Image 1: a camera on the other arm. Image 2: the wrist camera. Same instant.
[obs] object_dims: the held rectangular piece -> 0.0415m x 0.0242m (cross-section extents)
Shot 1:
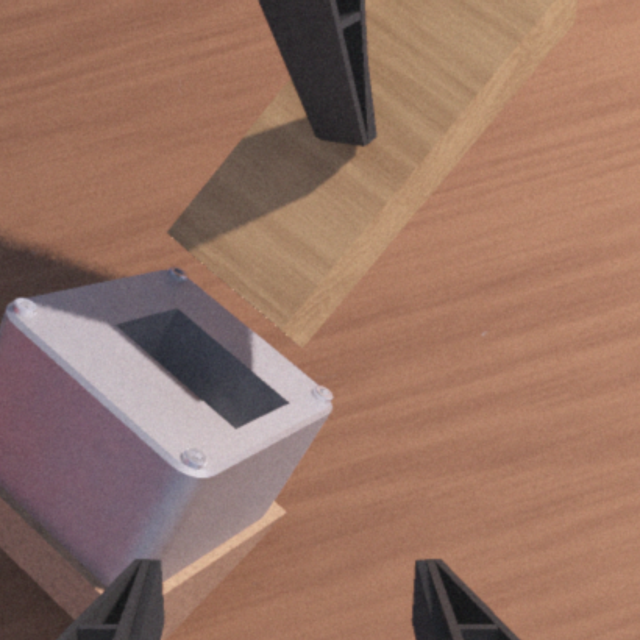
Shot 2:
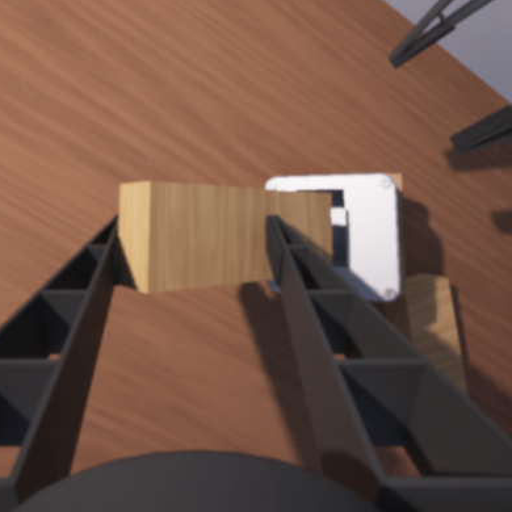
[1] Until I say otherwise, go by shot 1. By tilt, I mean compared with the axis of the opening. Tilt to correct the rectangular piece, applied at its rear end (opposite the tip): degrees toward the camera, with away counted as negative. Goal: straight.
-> 25°

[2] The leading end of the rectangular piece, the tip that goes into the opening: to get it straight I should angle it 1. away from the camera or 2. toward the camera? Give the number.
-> 1

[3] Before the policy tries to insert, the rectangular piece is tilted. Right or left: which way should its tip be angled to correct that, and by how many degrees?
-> Right, 12 degrees

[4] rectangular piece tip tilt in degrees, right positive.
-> -12

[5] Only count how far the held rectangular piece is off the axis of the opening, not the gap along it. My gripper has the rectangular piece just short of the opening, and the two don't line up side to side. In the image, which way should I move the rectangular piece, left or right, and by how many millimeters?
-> Right, 1.5 mm
